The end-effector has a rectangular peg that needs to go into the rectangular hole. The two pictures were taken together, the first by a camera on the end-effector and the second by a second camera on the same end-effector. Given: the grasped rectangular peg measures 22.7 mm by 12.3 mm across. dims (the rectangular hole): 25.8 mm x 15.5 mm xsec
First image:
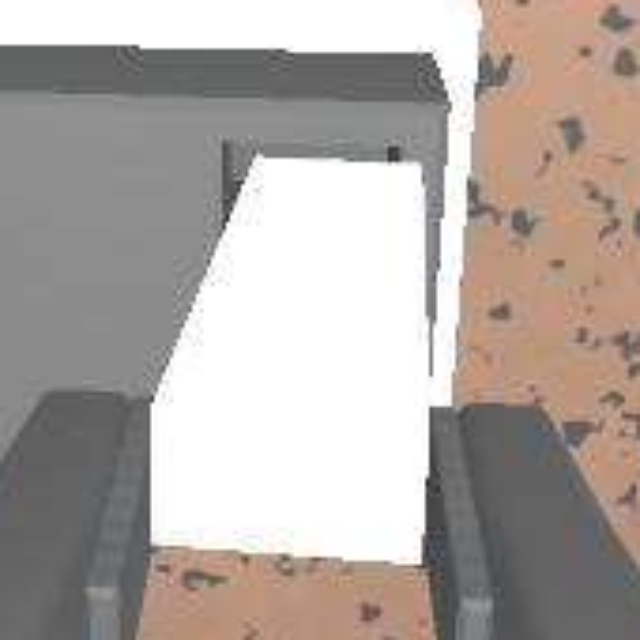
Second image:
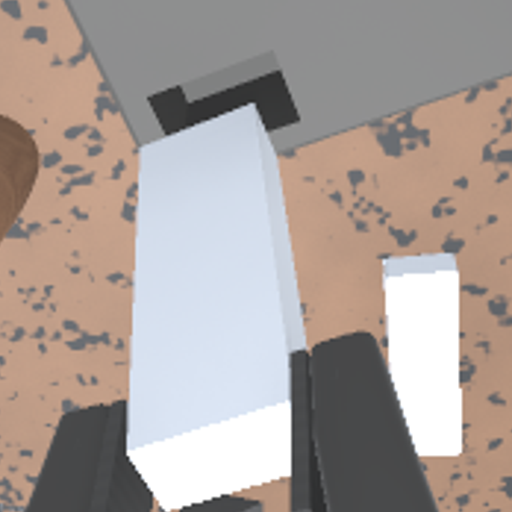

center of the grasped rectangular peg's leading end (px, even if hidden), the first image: [336, 202]
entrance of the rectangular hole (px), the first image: [309, 195]
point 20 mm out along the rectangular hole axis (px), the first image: [309, 246]
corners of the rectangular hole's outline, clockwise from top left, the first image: [221, 141], [401, 146], [396, 246], [221, 241]
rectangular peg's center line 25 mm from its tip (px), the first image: [326, 263]
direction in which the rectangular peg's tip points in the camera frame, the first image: [0.10, -0.31, 0.94]
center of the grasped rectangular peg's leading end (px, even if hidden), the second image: [208, 150]
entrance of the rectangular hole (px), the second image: [223, 108]
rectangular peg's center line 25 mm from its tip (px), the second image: [212, 223]
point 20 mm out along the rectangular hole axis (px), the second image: [218, 159]
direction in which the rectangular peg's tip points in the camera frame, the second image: [0.00, -0.63, 0.78]
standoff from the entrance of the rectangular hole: 10 mm
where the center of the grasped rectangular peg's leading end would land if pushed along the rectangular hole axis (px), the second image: [211, 126]
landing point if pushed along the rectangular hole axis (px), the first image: [335, 179]
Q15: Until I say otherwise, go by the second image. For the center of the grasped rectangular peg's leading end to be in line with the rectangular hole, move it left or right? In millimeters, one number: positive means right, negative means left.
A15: 2
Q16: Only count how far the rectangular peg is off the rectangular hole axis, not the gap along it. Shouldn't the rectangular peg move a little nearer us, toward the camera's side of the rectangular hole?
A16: Yes
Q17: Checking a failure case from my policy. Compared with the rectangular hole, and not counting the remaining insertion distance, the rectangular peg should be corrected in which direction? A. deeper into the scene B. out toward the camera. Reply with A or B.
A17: B
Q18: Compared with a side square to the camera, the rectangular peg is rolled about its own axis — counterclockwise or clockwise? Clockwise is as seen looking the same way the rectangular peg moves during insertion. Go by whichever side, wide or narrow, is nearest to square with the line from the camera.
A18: counterclockwise
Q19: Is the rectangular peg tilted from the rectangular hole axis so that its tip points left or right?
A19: left
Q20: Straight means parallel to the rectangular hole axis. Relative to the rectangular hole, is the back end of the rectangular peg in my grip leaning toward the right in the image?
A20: Yes
